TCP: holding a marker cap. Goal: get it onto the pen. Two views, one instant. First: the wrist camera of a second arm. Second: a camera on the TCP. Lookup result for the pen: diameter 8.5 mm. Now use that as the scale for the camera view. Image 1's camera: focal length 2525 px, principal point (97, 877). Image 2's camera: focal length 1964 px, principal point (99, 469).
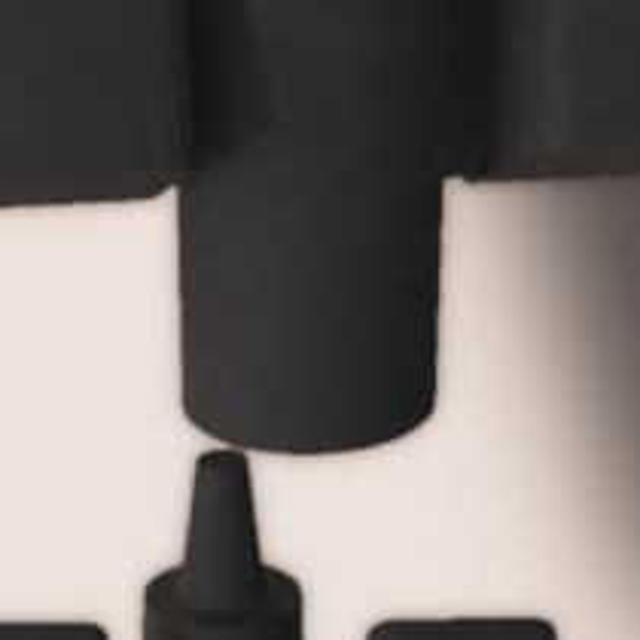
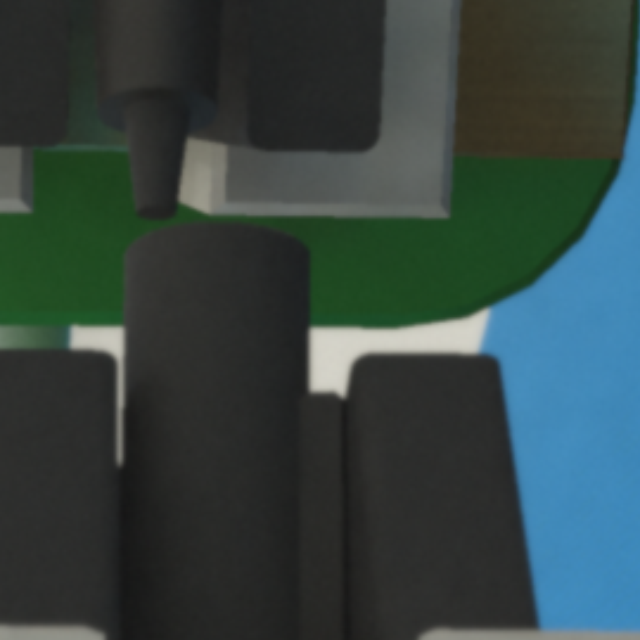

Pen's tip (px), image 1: (222, 458)
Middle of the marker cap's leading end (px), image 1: (308, 408)
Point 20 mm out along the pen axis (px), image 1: (220, 7)
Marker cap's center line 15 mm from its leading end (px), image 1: (310, 70)
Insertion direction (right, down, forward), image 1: [0.03, 0.84, 0.54]
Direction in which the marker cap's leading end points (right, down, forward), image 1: [0.04, 0.84, 0.54]
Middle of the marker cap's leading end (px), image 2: (217, 252)
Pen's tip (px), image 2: (156, 213)
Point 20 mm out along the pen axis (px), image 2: (153, 527)
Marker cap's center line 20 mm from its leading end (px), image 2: (214, 568)
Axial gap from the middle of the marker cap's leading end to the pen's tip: 2 mm
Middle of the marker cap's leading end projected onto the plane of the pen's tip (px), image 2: (217, 217)
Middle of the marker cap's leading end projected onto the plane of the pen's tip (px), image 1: (307, 456)

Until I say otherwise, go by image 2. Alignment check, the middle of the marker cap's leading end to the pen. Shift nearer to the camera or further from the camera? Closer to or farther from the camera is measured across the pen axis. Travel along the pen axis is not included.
Nearer

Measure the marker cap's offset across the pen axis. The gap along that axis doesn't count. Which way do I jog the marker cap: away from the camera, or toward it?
toward

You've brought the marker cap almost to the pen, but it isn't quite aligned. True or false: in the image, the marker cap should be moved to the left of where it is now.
True

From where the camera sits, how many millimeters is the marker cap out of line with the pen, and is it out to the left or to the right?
4 mm, to the right

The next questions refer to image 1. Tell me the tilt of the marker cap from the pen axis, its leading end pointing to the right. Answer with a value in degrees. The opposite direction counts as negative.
+1
